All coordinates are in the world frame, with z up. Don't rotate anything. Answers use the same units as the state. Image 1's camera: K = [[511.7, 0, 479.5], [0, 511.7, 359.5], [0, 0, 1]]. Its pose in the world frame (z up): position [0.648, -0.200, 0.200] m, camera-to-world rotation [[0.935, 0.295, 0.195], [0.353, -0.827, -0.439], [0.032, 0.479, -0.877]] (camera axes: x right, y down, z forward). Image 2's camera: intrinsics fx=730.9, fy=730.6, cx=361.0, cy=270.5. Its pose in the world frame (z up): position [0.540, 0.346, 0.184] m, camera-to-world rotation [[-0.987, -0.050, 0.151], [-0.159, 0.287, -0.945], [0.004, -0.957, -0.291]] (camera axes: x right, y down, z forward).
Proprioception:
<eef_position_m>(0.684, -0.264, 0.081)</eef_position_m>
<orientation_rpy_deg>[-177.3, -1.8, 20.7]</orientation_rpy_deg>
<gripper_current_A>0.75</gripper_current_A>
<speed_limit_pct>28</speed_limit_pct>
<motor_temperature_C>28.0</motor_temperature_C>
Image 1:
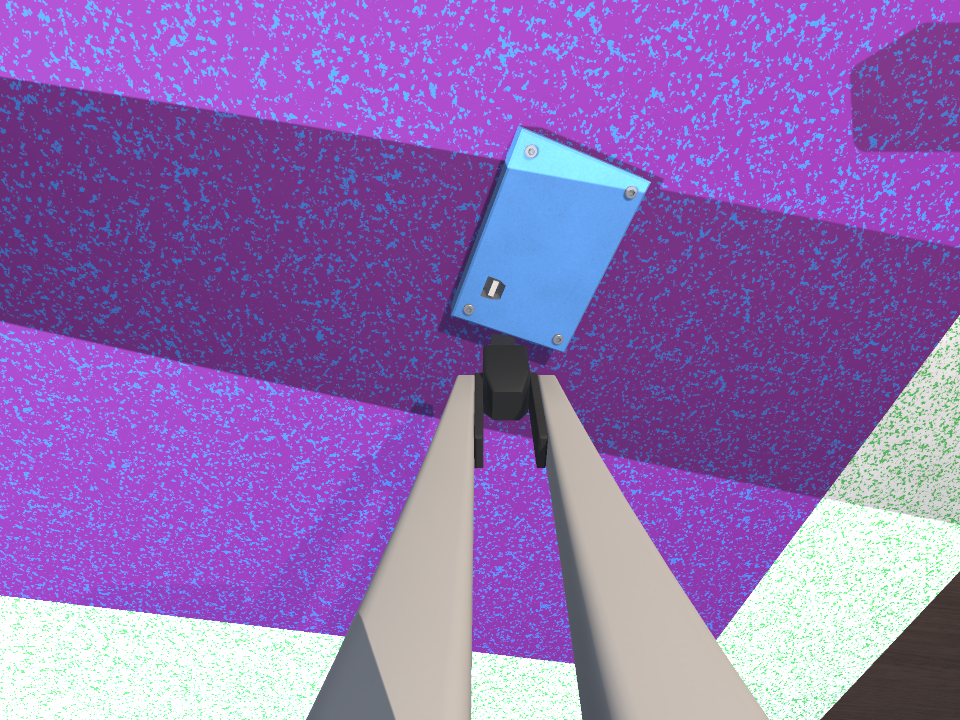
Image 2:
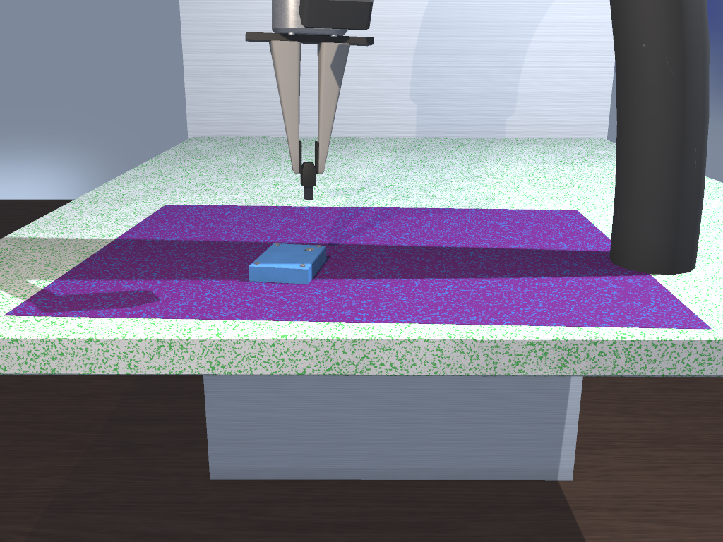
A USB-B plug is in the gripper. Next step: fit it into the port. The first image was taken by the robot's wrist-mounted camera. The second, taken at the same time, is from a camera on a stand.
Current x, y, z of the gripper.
(0.684, -0.264, 0.081)
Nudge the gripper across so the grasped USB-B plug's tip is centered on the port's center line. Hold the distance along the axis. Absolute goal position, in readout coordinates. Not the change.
(0.683, -0.263, 0.081)
